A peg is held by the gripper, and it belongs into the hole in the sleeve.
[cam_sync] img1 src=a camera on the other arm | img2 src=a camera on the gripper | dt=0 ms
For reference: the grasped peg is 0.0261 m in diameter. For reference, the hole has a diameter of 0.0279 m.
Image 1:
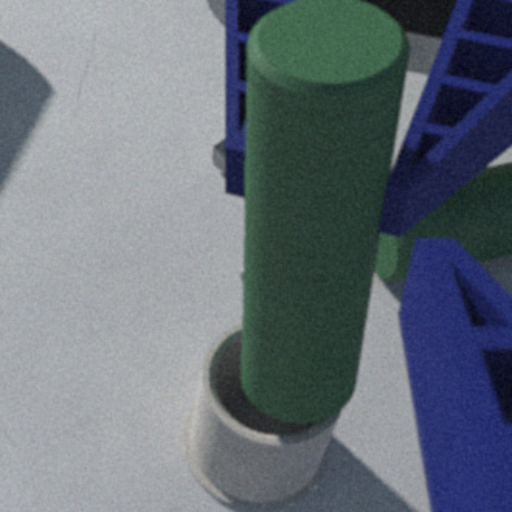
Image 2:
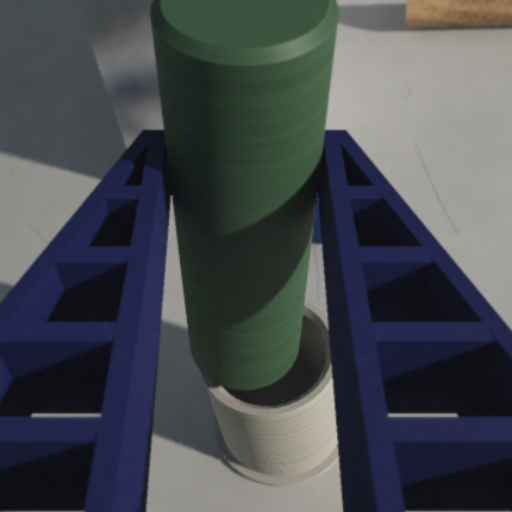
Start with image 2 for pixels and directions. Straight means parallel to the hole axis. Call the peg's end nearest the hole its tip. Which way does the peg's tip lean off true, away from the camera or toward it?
Away
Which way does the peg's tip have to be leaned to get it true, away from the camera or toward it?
Toward
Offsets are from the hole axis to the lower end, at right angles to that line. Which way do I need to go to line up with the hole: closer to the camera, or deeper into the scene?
Closer to the camera.
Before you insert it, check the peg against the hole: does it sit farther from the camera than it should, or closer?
Farther
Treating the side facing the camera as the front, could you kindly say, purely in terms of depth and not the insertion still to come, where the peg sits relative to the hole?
Behind it
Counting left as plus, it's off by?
5 mm
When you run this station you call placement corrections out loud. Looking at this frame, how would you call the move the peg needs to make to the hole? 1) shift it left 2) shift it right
2
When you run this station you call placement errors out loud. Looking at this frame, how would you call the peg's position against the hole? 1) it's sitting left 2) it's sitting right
1
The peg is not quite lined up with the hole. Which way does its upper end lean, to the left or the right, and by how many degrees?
To the right, 7°
